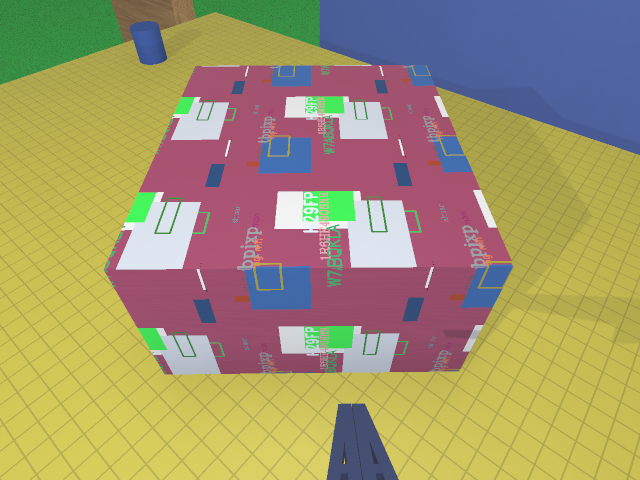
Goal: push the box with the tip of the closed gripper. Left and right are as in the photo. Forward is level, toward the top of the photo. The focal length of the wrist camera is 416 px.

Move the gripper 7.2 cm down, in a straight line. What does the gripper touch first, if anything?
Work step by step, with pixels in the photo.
Path of the gripper's tip: (351, 410) to (342, 476)
Height above the table: 7.9 cm to 0.7 cm
Nothing is in the way.
Answer: Nothing
